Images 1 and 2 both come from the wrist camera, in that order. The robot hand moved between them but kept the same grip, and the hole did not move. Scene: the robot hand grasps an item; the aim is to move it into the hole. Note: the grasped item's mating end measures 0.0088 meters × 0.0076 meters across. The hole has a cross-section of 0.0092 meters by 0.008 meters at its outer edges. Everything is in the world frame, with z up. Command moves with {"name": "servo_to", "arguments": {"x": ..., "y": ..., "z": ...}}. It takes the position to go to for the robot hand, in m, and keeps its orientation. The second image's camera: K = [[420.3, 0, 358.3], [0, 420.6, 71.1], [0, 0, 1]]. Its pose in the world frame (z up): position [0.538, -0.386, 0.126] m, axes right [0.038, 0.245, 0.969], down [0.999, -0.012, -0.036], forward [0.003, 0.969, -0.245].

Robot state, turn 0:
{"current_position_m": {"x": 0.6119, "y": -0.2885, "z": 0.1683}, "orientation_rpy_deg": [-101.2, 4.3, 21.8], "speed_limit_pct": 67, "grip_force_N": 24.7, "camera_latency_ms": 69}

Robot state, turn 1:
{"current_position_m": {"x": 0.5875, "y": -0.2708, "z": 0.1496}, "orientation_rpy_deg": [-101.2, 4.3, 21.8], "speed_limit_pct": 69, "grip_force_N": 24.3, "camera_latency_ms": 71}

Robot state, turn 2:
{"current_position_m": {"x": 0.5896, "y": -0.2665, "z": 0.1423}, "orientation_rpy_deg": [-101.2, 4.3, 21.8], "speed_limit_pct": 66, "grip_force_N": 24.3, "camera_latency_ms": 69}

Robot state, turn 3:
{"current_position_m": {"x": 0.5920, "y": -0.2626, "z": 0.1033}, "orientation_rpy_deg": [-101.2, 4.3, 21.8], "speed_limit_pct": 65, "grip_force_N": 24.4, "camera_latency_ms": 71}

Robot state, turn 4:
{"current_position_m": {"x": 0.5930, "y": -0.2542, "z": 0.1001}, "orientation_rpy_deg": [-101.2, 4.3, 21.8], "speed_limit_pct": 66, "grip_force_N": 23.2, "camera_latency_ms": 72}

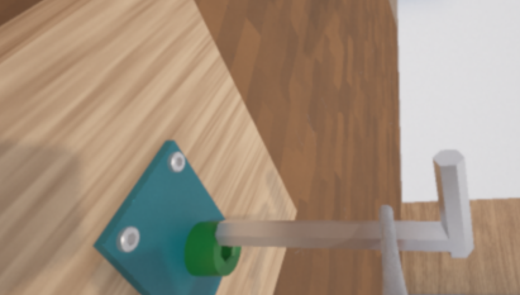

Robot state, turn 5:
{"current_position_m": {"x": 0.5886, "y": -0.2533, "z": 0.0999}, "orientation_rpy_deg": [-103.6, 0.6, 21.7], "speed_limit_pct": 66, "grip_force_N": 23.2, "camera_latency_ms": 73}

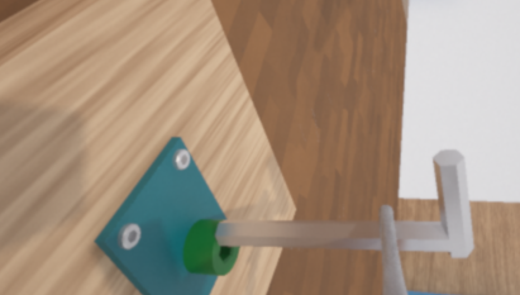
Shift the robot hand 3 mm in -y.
{"name": "servo_to", "arguments": {"x": 0.5886, "y": -0.2563, "z": 0.0999}}

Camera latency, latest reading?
73 ms

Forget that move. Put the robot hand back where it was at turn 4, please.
{"name": "servo_to", "arguments": {"x": 0.5930, "y": -0.2542, "z": 0.1001}}

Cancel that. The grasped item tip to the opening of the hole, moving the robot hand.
{"name": "servo_to", "arguments": {"x": 0.5956, "y": -0.2494, "z": 0.0996}}
